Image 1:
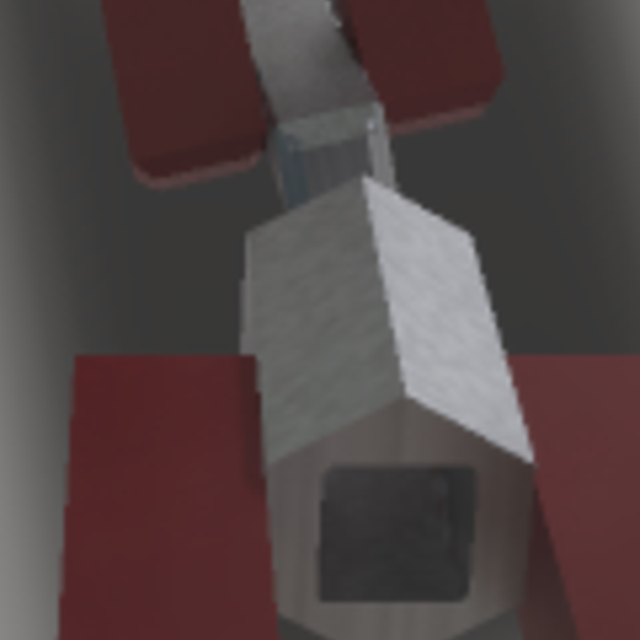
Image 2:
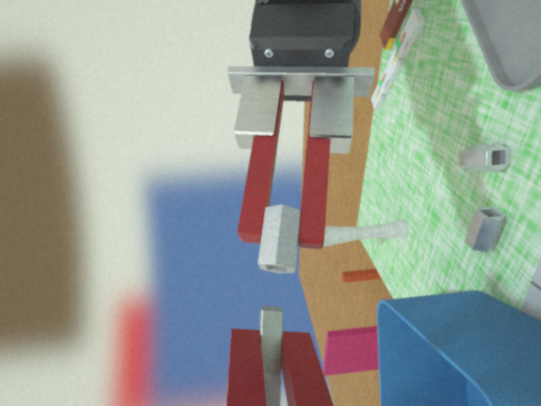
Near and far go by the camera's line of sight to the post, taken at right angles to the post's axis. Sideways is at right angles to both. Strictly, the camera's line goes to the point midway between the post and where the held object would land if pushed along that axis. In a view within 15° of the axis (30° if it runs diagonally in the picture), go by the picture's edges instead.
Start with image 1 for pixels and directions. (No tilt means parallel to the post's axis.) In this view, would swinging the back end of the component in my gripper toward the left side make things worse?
Yes

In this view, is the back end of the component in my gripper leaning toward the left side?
Yes

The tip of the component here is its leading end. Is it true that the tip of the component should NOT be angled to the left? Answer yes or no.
no

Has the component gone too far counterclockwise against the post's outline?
No

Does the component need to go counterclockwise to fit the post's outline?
Yes

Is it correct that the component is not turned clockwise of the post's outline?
No

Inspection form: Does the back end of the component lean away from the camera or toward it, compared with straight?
The back end leans 4.9° away from the camera.

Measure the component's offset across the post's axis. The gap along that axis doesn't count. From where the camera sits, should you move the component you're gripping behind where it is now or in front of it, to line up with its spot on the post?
In front

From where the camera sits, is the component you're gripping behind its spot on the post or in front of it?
Behind

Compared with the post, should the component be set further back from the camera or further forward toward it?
Further forward

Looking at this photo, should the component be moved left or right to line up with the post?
It should be moved right.
